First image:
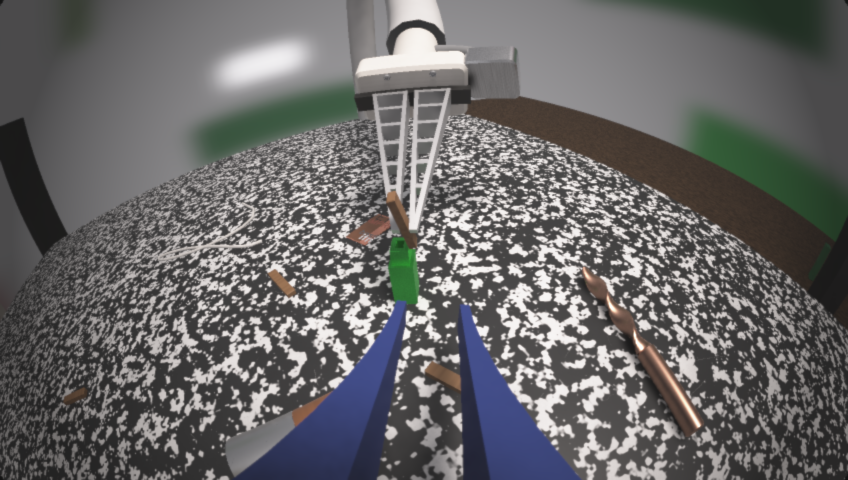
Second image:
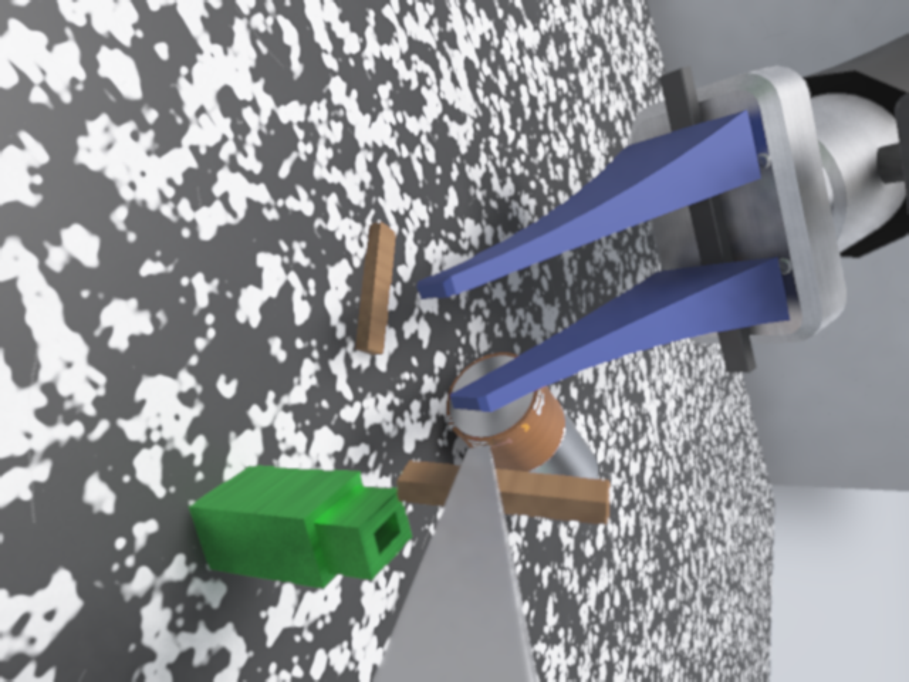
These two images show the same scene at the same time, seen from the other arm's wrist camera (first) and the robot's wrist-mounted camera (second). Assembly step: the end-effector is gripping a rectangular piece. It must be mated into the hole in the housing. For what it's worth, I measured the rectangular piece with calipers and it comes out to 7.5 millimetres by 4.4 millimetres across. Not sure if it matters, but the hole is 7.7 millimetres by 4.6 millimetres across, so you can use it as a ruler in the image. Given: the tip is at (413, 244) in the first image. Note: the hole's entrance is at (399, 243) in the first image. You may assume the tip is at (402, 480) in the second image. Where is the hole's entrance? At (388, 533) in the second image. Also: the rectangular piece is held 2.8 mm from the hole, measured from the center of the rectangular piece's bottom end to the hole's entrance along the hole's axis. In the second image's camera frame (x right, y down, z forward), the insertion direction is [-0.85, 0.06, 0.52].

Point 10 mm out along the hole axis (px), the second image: (433, 538)
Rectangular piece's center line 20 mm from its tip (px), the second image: (508, 491)

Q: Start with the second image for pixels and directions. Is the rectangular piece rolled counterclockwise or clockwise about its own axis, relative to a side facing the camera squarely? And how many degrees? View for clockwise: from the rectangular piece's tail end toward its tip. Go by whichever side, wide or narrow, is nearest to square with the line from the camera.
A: 31.8 degrees counterclockwise

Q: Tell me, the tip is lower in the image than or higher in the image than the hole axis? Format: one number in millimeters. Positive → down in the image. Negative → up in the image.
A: -9.7

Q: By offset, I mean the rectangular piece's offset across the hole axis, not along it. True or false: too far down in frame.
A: False

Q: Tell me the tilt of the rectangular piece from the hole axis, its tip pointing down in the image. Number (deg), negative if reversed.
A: -1.5

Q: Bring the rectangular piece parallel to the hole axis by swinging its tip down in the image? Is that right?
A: Yes
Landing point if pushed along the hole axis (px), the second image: (390, 479)
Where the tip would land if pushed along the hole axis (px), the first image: (414, 248)

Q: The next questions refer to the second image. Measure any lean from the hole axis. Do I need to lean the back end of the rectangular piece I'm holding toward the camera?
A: Yes.

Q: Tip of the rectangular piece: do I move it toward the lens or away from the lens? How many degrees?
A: Away from the lens, 17.9°
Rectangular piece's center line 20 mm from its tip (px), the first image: (402, 220)

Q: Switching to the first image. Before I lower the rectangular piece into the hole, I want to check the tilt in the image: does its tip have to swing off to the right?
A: No

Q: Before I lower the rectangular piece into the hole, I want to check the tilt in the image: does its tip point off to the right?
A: Yes
